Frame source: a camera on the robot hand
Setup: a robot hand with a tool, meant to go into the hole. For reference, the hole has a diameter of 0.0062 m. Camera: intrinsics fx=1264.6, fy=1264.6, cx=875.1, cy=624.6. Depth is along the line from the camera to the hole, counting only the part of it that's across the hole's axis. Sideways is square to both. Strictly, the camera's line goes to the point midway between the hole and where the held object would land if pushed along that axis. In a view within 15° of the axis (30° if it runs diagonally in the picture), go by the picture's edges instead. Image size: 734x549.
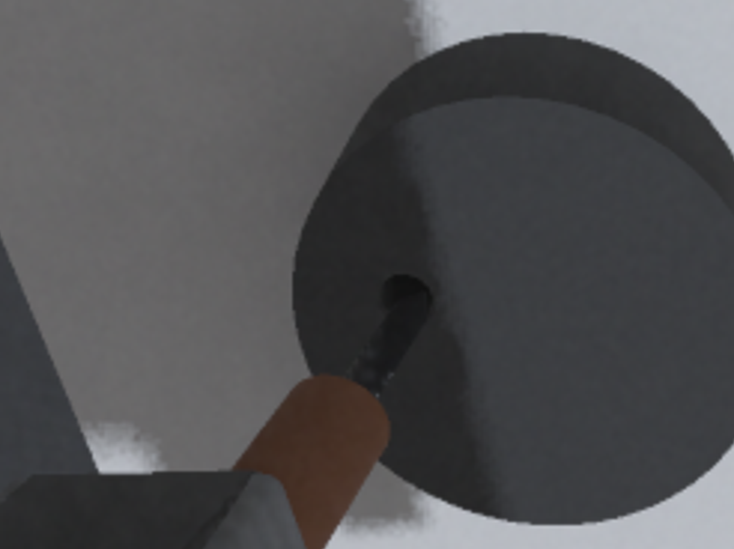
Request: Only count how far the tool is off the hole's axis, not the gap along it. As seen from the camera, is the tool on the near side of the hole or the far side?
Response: near
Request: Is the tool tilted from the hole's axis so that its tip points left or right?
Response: right
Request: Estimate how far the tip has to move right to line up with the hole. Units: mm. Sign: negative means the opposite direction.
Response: -1.7
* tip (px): (424, 293)
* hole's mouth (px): (406, 299)
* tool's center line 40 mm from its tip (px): (307, 466)
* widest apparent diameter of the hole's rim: 54 px
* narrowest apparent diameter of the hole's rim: 44 px
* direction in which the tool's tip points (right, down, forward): [0.00, -0.62, 0.78]
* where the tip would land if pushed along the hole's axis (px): (428, 279)
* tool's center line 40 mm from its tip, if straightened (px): (364, 471)
